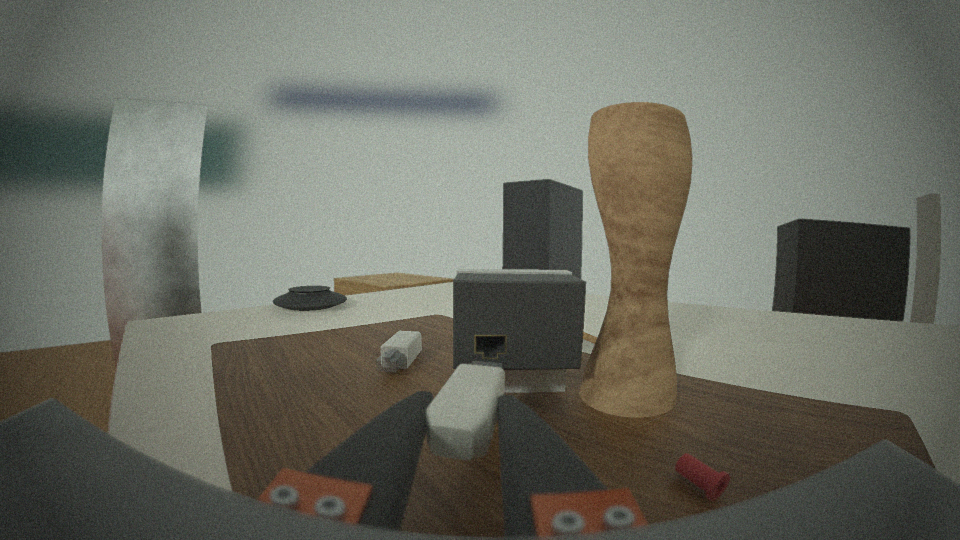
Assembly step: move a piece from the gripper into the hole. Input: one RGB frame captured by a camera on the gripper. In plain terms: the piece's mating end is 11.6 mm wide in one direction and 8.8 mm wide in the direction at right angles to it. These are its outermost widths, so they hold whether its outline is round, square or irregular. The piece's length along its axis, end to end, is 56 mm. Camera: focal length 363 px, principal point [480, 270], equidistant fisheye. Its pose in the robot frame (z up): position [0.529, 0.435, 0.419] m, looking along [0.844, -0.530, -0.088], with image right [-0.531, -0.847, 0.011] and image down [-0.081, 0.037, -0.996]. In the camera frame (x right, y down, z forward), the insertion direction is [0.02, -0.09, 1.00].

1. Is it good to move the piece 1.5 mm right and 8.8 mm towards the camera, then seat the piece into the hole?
No. Tilt the piece's tail end 9.6° right, pivoting on its tip. Then make that move, and slide it straight in.

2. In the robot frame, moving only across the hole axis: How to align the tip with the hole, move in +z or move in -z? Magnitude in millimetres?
+z, 8.9 mm

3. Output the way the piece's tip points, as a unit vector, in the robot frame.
[0.74, -0.68, 0.00]

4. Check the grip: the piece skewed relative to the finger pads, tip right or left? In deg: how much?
right, 9.9°

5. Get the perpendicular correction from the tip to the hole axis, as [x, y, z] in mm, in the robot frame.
[-0.6, -1.0, 8.9]

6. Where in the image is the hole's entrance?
[490, 344]

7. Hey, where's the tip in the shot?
[487, 369]

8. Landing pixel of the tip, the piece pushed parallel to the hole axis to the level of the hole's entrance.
[487, 364]
